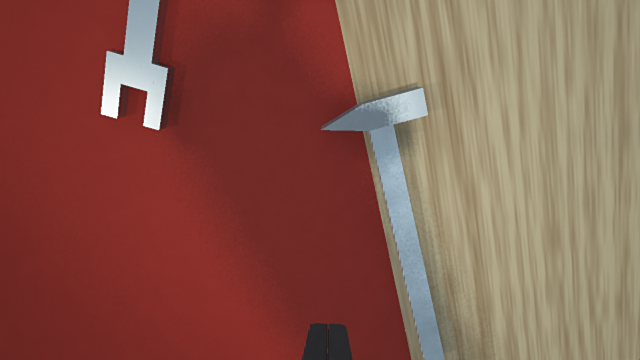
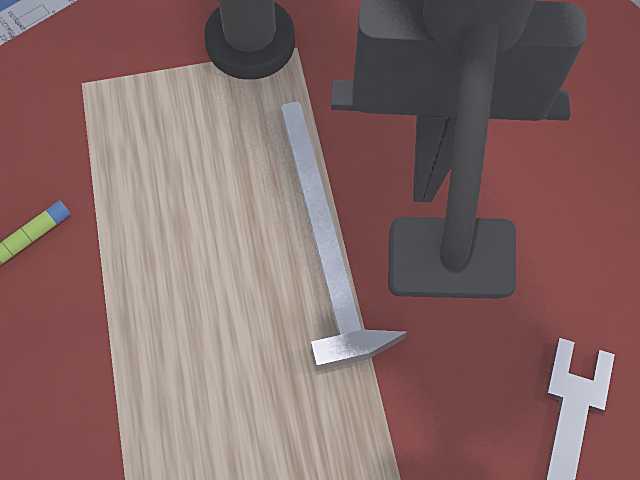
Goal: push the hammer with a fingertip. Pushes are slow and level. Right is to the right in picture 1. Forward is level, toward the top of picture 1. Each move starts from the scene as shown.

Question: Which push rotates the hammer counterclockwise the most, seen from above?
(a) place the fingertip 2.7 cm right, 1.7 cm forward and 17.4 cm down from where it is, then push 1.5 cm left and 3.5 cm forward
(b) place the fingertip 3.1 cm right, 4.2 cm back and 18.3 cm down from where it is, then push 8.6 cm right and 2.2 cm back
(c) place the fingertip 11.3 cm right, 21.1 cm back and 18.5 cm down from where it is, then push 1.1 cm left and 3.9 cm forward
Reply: (b)

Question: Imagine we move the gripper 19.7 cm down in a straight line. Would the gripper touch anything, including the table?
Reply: Yes
